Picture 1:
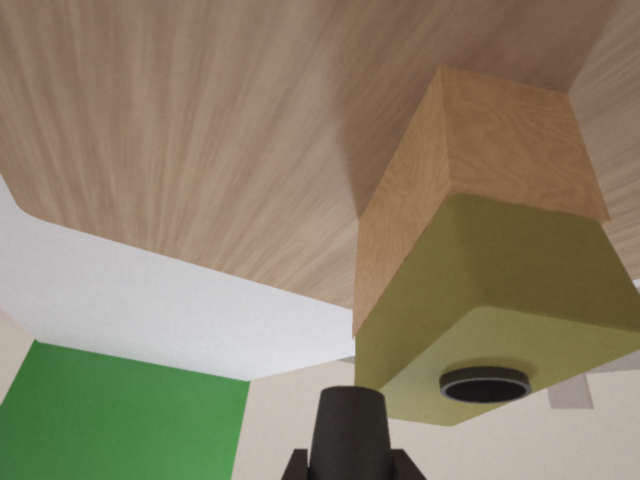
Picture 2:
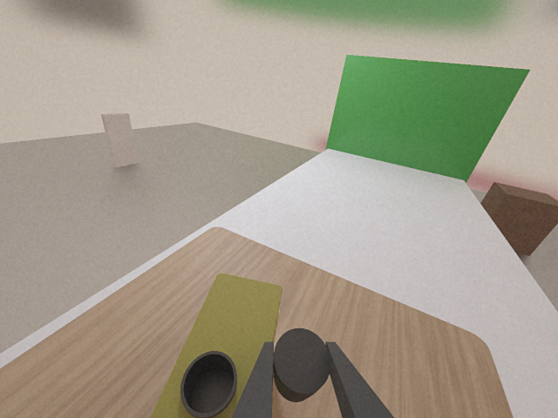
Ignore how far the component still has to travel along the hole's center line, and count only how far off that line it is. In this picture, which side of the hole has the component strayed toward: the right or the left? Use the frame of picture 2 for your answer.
It has strayed toward the right.
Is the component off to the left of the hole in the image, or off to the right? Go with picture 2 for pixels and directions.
It's off to the right.
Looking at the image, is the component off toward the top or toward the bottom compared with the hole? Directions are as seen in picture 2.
It's off toward the top of the image.
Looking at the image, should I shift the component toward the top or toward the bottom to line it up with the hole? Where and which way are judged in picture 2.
Shift it toward the bottom of the image.
